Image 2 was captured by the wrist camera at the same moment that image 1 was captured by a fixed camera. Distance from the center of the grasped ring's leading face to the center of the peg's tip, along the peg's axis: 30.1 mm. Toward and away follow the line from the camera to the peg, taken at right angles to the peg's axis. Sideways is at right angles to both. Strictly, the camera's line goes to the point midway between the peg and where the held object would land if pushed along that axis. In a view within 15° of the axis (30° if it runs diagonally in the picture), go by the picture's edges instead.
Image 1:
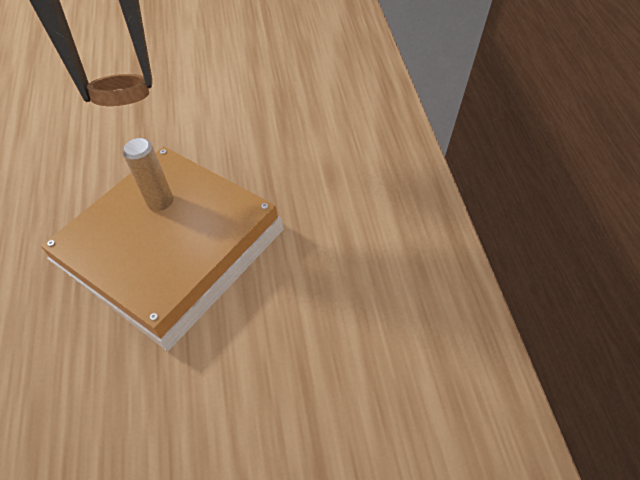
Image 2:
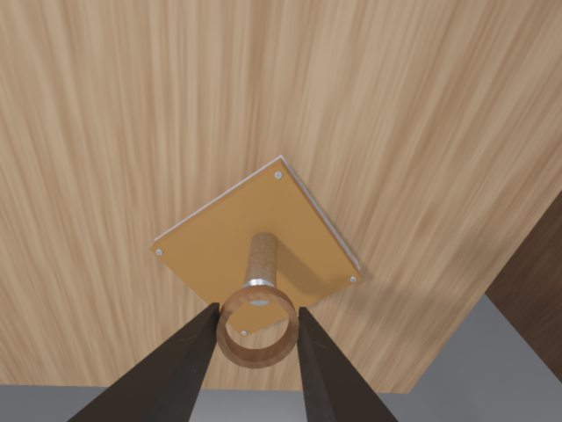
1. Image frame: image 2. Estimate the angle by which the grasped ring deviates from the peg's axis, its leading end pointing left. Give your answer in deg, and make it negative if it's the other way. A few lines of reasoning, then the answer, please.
Leading end at (257, 320)
10 mm back along its center line: (259, 333)
If it were straight, that would be at (255, 339)
The difference has a component of 2.6 px right
At about 2.38 px/mm, that's 2.6 / 2.38 = 1.1 mm
Its rear end leans asin(1.1 / 10) = 6° that way, so its leading end points left
Final answer: 6

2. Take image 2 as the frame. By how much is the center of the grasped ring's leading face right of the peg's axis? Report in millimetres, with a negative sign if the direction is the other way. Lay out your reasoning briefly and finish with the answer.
Leading end at (257, 320), peg at (258, 295)
Gap along the axis ≈ 30.1 mm
Pushed straight on, it lands at (261, 276)
Its miss has a component of 1.1 px right
Scale that way ≈ 1.8 px/mm
Offset = 1.1 / 1.8 = 0.6 mm
Final answer: 0.6

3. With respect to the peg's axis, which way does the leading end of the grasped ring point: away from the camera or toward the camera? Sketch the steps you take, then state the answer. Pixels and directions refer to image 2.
If it were straight, the grasped ring would be seen about 48° from end-on
It's seen about 31° from end-on
Its rear end leans 48 - 31 = 17° toward the camera, so its leading end points away from the camera
Final answer: Away

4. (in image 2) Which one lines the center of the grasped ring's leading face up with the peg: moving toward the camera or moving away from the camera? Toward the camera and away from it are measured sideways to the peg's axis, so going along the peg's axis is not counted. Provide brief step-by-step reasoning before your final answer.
Image 2: leading end at (257, 320), peg at (258, 295)
Image 1: leading end at (120, 96), peg at (136, 146)
Let g be the gap along the axis, d the offset away from image 2's camera, and s the offset to the right in image 2
s ≈ 0.6 mm
In image 2 it looks 11.0 mm out along the axis: 0.69 g + 0.73 d = 11.0
In image 1 it looks 31.5 mm out along the axis: 0.78 g - 0.6 d - 0.14 s = 31.5
Solving: g = 30.2 mm, d = -13.4 mm
Final answer: Away
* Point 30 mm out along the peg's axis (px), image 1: (119, 109)
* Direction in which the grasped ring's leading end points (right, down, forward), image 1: [0.03, 0.83, 0.56]
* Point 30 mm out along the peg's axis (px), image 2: (254, 340)
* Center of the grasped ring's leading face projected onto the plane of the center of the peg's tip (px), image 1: (136, 133)

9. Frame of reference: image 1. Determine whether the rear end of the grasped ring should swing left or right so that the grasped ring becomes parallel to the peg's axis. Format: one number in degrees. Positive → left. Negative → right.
10

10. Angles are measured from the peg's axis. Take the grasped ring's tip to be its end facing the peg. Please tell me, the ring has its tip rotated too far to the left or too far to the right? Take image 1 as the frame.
Too far to the left.
